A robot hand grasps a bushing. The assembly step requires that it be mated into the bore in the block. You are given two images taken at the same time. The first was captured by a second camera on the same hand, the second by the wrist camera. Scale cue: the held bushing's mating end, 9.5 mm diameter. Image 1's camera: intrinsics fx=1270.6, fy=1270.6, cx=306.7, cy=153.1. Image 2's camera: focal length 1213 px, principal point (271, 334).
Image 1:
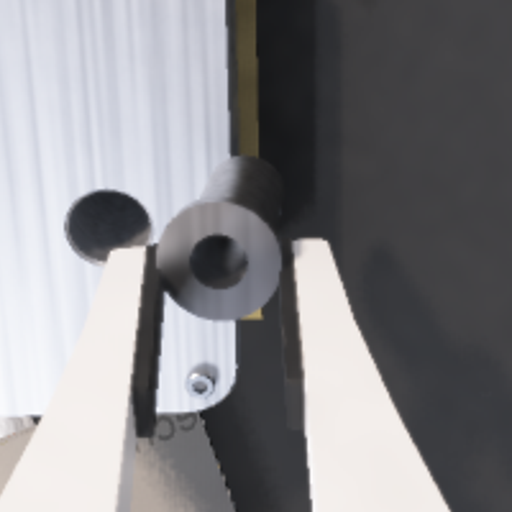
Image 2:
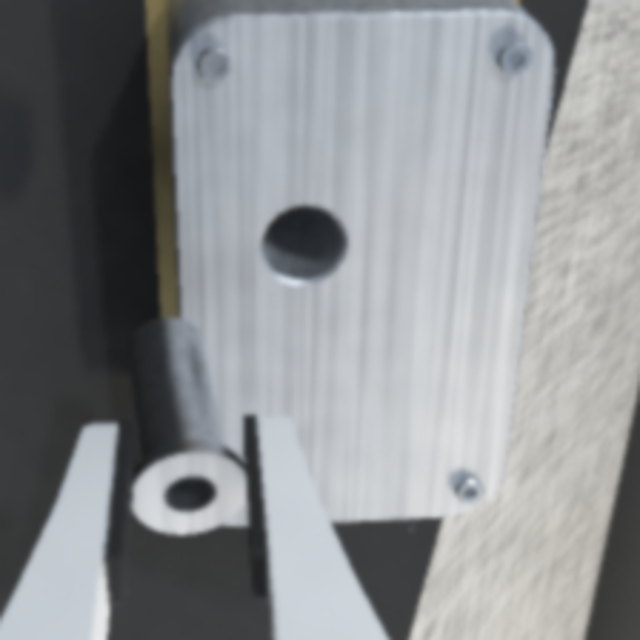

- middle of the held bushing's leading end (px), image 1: (245, 193)
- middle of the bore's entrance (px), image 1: (109, 228)
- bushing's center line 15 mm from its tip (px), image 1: (230, 232)
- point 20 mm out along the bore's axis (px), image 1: (90, 311)
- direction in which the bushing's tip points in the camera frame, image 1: [0.07, -0.25, 0.97]
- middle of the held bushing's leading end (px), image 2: (165, 347)
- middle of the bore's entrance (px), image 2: (303, 245)
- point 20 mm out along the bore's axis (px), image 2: (321, 321)
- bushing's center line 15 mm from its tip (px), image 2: (179, 431)
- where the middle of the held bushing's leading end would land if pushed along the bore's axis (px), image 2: (165, 313)
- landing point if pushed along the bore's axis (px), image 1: (246, 162)
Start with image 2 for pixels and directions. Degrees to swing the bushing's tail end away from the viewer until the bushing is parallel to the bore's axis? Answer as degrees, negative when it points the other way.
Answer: -11
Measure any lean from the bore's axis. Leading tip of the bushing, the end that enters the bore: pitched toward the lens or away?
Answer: Toward the lens
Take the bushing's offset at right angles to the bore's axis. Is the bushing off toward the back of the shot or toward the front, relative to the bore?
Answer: Toward the back
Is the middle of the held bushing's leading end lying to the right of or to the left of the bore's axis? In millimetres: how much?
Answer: 19 mm left
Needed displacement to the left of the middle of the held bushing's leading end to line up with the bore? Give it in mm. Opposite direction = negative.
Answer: -19
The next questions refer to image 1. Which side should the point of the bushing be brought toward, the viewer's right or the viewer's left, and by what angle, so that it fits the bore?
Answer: The viewer's left, 7°
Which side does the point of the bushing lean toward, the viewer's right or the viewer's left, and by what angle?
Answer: The viewer's right, 7°
